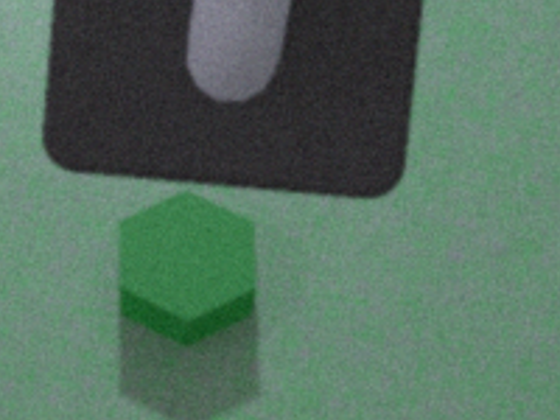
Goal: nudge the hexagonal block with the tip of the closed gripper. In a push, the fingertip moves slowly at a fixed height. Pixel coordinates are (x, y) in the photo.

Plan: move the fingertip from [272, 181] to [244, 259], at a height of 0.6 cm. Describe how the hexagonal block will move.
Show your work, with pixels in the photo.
In the photo, it goes mostly down.
The center of mass is at [186, 267]. Projected to the push's height, it's at [185, 272].
The push's line passes right of the center of mass.
Pushing down, right of the center of mass, turns it clockwise.
Answer: It slides, and turns clockwise by about 20° (seen from above).
